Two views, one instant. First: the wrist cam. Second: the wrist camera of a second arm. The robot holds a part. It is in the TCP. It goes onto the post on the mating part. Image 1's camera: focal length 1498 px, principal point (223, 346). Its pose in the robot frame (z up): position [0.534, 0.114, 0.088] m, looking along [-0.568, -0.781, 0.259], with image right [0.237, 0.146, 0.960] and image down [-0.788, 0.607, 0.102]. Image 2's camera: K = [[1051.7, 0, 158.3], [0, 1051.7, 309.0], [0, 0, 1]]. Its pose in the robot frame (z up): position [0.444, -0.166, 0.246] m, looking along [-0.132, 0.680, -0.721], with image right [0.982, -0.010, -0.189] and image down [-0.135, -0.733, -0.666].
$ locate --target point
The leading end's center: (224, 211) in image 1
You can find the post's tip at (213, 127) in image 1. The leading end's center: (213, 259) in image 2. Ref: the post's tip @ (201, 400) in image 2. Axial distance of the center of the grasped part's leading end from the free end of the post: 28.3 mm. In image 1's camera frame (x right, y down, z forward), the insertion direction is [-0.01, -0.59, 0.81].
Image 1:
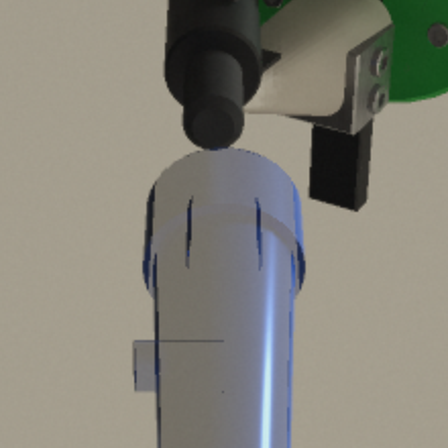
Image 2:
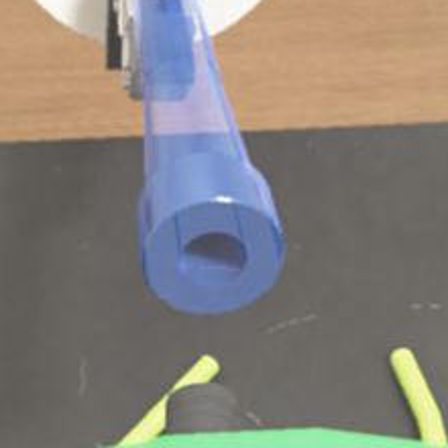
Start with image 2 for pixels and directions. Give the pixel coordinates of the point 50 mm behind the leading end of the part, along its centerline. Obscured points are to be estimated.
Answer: (183, 98)
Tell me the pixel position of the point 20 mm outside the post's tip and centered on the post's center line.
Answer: (199, 302)
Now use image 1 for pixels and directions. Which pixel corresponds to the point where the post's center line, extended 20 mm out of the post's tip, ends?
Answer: (213, 194)
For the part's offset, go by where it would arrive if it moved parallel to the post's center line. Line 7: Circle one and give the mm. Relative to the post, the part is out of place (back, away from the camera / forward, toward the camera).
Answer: Forward, toward the camera, 2 mm
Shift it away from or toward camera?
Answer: Away
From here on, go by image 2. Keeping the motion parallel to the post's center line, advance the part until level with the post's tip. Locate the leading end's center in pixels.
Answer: (218, 393)
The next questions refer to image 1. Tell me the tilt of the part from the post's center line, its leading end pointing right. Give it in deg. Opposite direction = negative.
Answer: 0
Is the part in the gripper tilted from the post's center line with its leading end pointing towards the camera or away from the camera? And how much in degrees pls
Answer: Towards, 5 degrees
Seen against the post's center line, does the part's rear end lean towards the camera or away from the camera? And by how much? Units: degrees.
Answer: Away, 5 degrees
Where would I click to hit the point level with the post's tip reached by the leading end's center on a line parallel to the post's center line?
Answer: (222, 115)
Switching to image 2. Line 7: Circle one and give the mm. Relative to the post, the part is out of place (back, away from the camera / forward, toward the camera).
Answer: Forward, toward the camera, 1 mm
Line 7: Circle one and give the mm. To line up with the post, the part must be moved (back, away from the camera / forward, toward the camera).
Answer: Back, away from the camera, 1 mm
